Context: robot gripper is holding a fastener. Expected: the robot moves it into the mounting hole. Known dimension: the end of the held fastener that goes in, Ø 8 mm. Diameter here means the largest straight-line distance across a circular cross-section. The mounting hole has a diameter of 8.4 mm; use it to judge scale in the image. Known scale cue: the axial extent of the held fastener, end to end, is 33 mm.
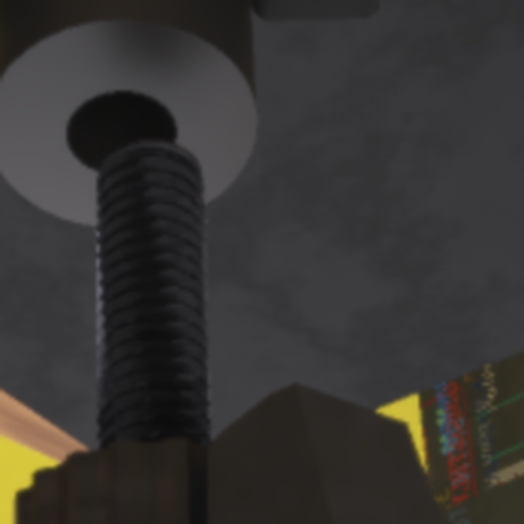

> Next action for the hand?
Move the fastener 2.0 mm left and 1.7 mm away from the camera. Then push it straight in.
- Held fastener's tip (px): (149, 177)
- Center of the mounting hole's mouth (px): (121, 135)
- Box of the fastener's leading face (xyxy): [97, 137, 202, 213]
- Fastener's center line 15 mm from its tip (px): (153, 359)
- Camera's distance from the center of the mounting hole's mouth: 10.1 cm
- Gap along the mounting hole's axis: 5.3 mm
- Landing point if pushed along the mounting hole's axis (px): (148, 117)
